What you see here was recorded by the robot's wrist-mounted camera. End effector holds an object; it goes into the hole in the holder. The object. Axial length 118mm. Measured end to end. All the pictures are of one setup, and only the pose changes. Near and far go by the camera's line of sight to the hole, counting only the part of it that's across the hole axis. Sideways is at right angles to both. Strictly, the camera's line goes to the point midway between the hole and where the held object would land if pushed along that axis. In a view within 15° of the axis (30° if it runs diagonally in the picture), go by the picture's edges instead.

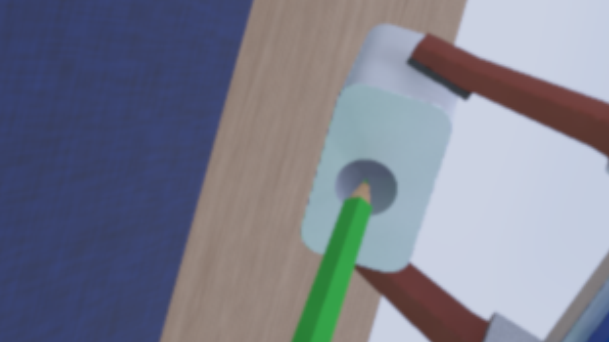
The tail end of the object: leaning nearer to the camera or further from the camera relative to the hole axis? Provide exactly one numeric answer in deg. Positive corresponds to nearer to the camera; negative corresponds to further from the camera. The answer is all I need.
0

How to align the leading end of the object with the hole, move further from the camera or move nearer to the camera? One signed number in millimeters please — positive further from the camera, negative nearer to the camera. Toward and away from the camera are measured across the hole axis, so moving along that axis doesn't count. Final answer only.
2.3

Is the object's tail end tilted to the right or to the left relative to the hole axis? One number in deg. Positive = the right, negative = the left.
0

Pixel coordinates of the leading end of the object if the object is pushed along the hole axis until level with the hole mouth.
(366, 179)

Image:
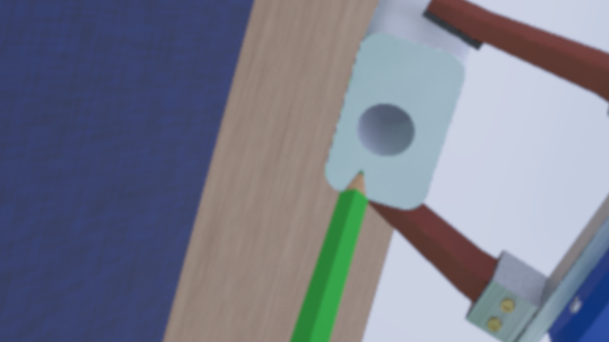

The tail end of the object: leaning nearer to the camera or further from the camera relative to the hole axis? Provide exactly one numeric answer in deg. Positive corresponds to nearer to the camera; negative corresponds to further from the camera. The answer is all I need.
0

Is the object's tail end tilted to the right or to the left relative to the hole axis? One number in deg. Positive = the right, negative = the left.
0

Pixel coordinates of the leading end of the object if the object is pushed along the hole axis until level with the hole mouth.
(374, 130)

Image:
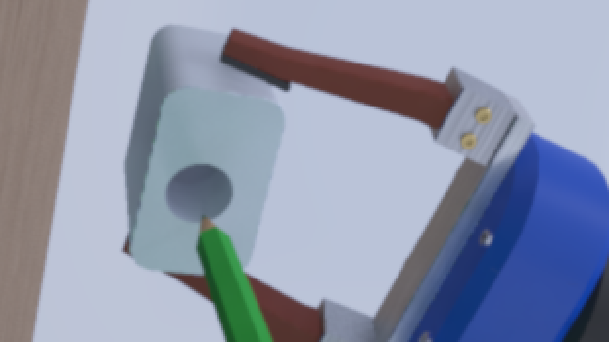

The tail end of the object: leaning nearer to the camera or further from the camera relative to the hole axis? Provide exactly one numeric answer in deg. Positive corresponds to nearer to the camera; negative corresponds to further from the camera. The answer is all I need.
5

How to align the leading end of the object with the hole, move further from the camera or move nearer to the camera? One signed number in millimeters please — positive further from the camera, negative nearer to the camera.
-6.2

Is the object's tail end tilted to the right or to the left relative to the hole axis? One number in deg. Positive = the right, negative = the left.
3

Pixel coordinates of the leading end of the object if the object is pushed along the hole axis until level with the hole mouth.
(203, 215)

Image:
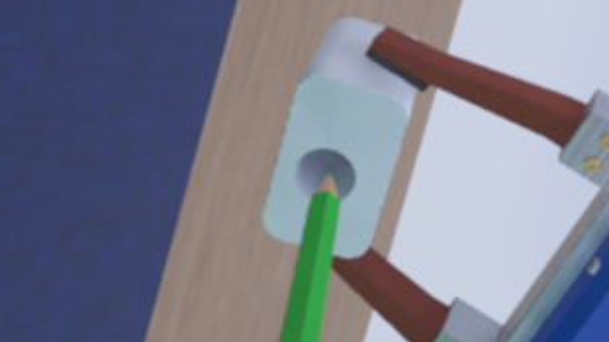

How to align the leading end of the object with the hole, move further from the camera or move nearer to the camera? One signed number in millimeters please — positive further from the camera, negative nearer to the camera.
6.1

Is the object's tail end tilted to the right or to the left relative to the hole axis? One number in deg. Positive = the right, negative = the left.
5

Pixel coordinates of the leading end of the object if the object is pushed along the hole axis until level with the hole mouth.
(336, 158)

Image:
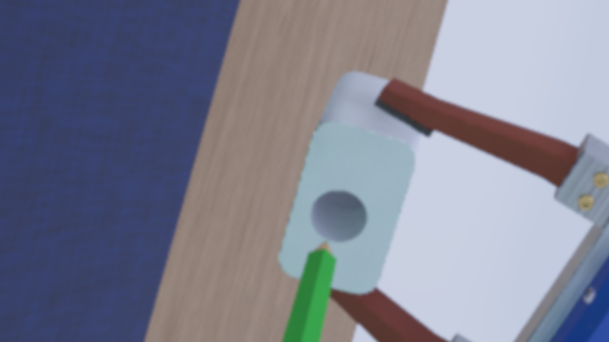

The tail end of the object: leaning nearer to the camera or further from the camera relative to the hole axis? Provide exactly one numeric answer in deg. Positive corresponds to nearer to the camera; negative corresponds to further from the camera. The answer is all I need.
8

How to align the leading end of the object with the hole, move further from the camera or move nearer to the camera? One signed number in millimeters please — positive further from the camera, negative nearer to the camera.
4.2

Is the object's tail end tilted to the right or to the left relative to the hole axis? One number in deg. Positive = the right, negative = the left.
1

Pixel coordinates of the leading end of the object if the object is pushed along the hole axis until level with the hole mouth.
(339, 202)

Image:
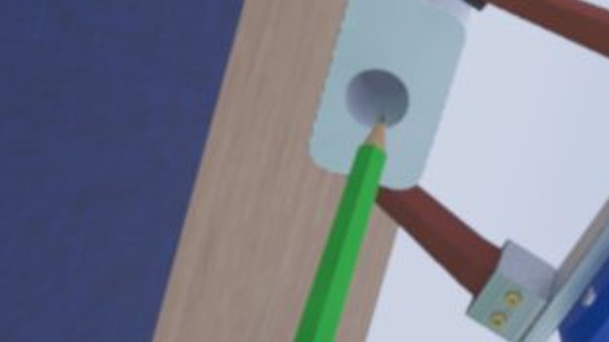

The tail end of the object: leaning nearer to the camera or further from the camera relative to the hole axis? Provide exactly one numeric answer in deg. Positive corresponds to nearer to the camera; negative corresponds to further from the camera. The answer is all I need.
-12

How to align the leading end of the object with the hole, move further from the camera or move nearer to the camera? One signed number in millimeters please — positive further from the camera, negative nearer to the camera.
-3.1

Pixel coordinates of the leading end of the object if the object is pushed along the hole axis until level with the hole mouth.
(384, 114)

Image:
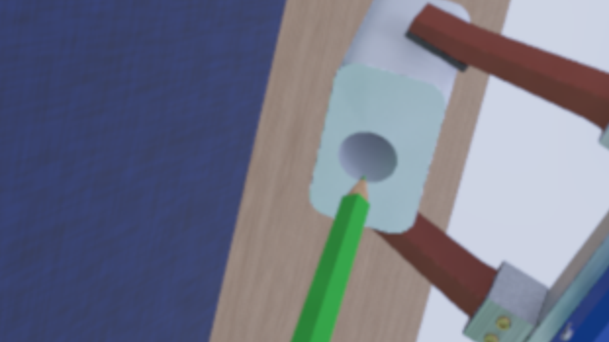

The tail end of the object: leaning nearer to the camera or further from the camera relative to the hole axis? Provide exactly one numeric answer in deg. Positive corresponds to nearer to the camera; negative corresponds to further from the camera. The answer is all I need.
8

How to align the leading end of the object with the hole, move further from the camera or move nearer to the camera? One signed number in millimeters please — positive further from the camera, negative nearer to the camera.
3.6

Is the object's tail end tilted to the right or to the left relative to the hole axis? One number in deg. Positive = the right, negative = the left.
1

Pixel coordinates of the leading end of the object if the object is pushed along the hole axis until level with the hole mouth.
(375, 148)

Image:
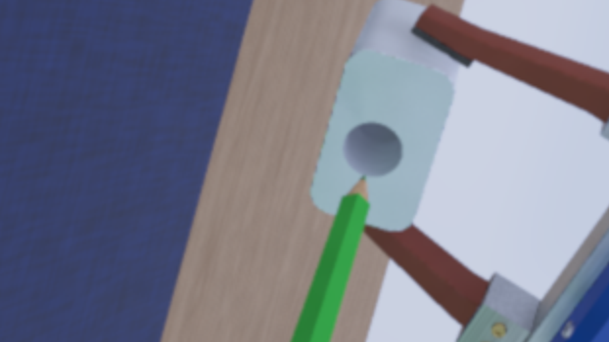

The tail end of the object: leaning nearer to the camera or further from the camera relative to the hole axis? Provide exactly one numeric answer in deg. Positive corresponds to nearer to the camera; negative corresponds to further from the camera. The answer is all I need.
0

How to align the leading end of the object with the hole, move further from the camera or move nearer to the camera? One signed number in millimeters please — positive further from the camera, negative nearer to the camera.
0.0

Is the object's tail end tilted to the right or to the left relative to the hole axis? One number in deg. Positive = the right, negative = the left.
0

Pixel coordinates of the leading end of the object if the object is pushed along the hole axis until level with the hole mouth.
(372, 149)
